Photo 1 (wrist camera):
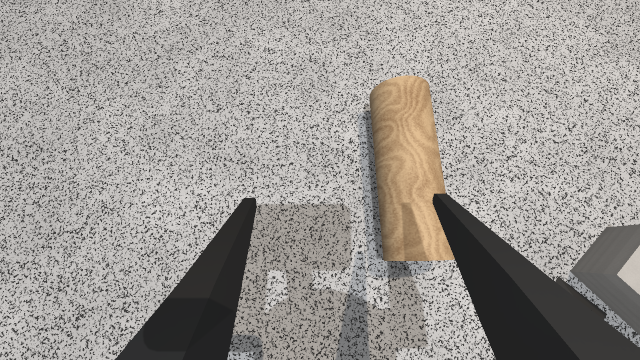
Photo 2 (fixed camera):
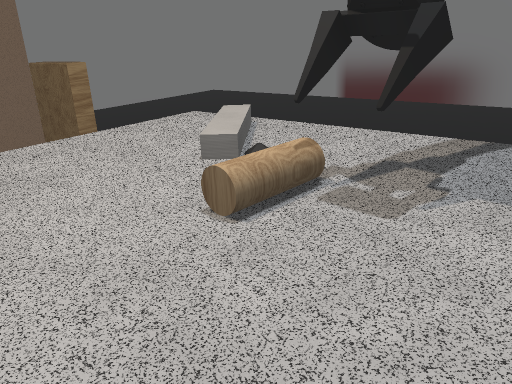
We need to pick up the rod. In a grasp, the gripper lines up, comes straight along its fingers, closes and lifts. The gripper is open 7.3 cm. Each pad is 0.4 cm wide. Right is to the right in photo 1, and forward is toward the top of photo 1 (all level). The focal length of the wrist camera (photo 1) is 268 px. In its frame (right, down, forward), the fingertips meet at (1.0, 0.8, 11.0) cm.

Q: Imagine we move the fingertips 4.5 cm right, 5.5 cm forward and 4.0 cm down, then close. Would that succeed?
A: No.

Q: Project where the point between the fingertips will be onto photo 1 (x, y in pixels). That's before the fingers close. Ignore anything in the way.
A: (410, 123)

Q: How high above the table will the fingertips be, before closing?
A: 3.7 cm

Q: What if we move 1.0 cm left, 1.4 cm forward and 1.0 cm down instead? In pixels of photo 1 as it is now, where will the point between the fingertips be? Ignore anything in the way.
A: (319, 174)

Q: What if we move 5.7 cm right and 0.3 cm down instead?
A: (478, 200)

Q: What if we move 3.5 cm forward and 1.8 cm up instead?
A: (346, 98)

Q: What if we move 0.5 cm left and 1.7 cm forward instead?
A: (332, 160)
